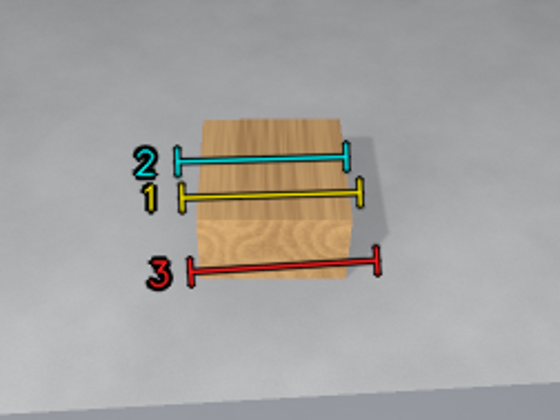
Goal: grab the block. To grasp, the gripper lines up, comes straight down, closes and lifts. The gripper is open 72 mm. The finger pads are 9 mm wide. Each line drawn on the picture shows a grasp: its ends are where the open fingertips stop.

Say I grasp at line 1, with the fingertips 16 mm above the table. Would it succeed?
Yes.
